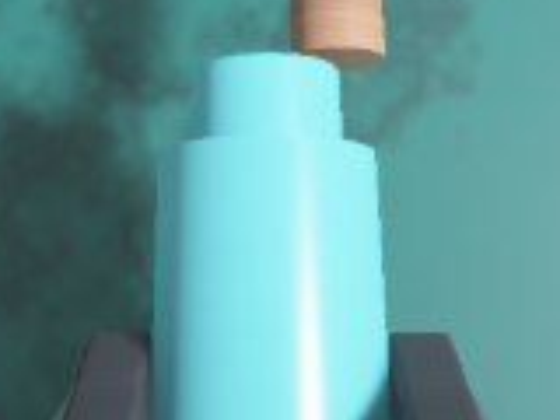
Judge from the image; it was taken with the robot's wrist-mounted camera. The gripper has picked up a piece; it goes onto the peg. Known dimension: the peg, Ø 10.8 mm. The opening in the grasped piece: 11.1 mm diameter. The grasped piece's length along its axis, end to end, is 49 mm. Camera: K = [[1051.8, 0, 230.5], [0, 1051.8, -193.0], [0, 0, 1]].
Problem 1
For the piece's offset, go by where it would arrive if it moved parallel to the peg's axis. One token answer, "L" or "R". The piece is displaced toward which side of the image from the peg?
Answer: L
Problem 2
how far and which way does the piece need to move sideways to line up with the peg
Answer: 8.2 mm right
